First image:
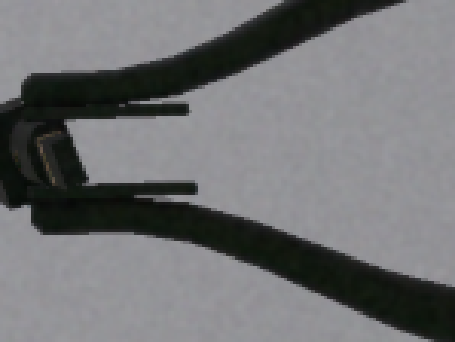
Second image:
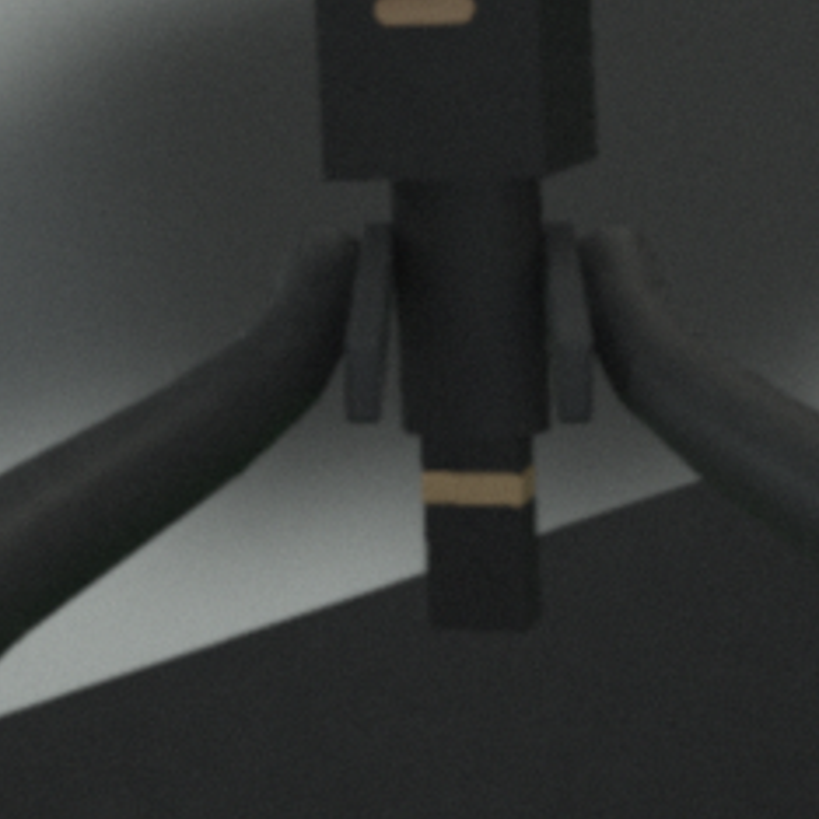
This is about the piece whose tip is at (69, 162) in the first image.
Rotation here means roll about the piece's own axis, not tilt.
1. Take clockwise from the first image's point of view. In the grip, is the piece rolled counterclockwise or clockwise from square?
counterclockwise
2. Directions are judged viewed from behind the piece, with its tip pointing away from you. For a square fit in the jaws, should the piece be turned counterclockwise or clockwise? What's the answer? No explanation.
counterclockwise
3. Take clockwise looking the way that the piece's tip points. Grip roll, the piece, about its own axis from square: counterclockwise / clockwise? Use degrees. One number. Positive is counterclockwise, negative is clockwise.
-18
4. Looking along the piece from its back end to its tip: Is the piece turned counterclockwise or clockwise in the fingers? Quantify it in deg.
18° clockwise
